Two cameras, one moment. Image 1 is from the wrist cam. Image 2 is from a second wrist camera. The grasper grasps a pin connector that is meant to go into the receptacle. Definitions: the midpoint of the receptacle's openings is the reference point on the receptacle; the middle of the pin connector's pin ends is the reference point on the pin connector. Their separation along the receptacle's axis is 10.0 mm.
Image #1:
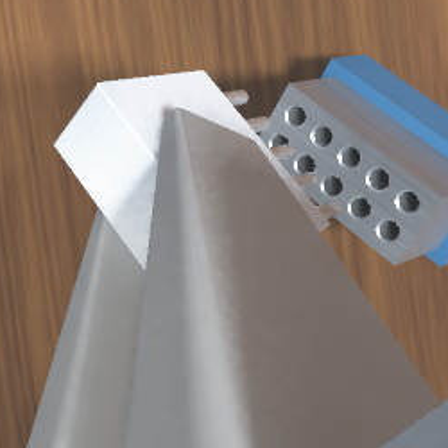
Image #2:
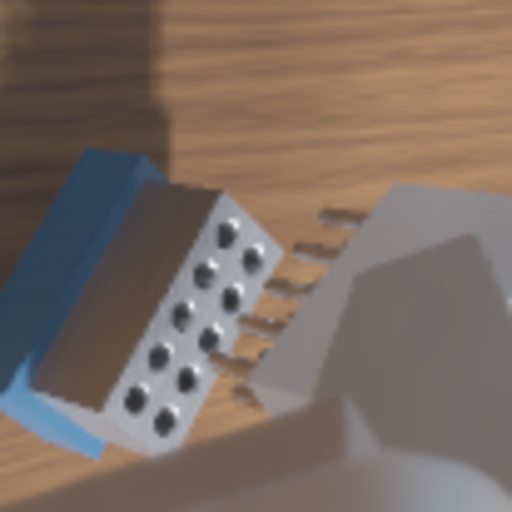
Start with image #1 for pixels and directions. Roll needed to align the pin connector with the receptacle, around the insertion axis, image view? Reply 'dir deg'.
ccw 12
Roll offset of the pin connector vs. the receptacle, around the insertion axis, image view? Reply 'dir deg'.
cw 12
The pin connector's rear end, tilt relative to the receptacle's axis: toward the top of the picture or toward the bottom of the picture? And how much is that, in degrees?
0°
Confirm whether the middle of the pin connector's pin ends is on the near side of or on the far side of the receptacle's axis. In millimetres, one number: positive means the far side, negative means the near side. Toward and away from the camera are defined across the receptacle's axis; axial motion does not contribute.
3
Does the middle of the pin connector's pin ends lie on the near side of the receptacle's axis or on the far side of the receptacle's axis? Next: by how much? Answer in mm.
far side, 3 mm
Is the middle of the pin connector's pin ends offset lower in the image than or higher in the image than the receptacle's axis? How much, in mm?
higher, 3 mm
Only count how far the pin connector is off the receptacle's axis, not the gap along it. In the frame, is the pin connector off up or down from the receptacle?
up
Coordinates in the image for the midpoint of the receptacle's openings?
(340, 172)
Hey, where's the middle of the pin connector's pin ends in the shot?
(275, 163)
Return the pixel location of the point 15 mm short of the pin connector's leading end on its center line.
(210, 178)
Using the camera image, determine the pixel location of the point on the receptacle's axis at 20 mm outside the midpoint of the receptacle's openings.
(260, 193)
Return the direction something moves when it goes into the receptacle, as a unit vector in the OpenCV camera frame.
[0.72, -0.15, 0.68]
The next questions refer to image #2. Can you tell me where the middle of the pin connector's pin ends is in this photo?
(282, 303)
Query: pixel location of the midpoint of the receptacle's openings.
(197, 327)
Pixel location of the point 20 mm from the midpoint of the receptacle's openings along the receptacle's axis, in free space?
(335, 362)
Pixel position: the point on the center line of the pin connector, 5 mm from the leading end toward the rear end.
(317, 310)
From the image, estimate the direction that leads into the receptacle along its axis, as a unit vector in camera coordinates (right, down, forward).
[-0.69, -0.18, 0.70]
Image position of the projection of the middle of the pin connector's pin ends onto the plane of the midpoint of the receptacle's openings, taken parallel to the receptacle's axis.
(215, 289)
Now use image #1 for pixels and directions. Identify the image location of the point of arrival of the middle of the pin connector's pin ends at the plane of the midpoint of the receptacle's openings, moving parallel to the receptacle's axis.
(314, 154)
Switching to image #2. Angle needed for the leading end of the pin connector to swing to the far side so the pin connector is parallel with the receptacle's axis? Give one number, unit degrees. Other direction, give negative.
0
